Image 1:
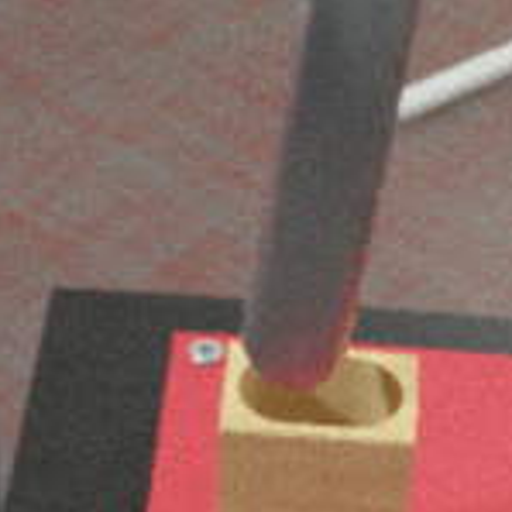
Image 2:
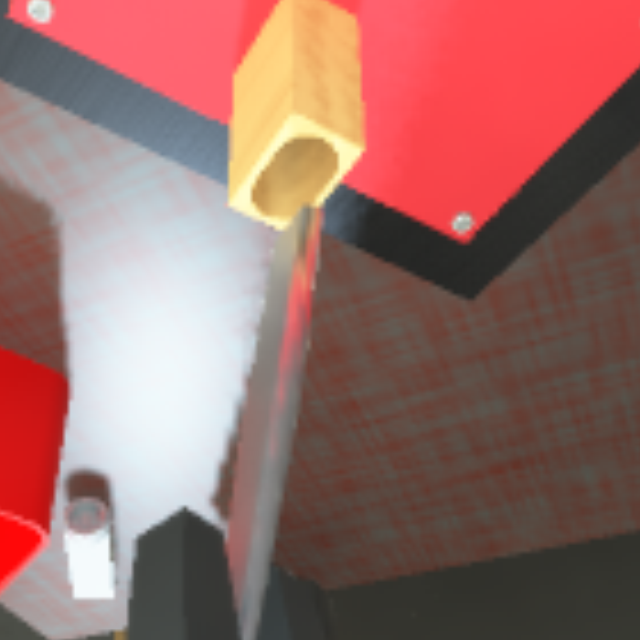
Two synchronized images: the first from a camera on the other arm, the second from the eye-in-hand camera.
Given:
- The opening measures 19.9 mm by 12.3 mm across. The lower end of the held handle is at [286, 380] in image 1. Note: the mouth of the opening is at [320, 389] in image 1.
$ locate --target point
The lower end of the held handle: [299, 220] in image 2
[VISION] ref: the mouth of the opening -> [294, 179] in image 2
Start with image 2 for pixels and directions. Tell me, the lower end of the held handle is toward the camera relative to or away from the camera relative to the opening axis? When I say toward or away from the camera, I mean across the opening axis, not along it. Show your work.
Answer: Image 2: leading end at [299, 220], opening at [294, 179]
Image 1: leading end at [286, 380], opening at [320, 389]
Let g be the gap along the axis, d the offset away from image 2's camera, and s the offset to the right in image 2
s ≈ 1.1 mm
In image 2 it looks 7.3 mm out along the axis: 0.62 g + 0.78 d = 7.3
In image 1 it looks 0.8 mm out along the axis: 0.73 g - 0.37 d - 0.58 s = 0.8
Solving: g = 4.8 mm, d = 5.6 mm
Final answer: Away
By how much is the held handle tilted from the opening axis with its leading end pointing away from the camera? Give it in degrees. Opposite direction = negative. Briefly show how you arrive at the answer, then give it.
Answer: If it were straight, the held handle would be seen about 41° from end-on
It's seen about 30° from end-on
Its back end leans 41 - 30 = 11° toward the camera, so its leading end points away from the camera
Final answer: 11
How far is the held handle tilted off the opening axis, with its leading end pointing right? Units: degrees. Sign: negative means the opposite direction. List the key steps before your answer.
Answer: Leading end at [299, 220]
50 mm back along its center line: [274, 388]
If it were straight, that would be at [300, 431]
The difference has a component of 26.1 px left
At about 6.35 px/mm, that's 26.1 / 6.35 = 4.1 mm
Its back end leans asin(4.1 / 50) = 5° that way, so its leading end points right
Final answer: 5
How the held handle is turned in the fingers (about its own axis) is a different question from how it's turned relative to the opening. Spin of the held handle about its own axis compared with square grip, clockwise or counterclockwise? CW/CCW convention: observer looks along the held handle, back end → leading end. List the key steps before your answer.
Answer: Across its leading end, its midline runs from [293, 216] to [305, 224]
Square in the fingers, that would run from [295, 214] to [304, 225]
So it's rolled about 18° counterclockwise
Final answer: Counterclockwise
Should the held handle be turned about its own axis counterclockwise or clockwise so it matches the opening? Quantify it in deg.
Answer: Counterclockwise, 3°
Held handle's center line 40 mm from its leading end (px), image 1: [347, 70]
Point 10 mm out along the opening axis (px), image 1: [325, 327]
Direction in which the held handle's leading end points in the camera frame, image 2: [0.15, -0.72, 0.68]
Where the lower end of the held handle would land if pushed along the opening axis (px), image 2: [299, 203]
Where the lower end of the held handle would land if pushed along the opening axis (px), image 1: [285, 409]
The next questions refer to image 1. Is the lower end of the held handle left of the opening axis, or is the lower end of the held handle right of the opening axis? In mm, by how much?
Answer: Left, 4.1 mm
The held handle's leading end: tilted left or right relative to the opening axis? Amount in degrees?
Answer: Left, 7°
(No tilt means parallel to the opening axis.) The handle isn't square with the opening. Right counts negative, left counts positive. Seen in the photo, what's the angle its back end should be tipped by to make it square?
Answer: 7°
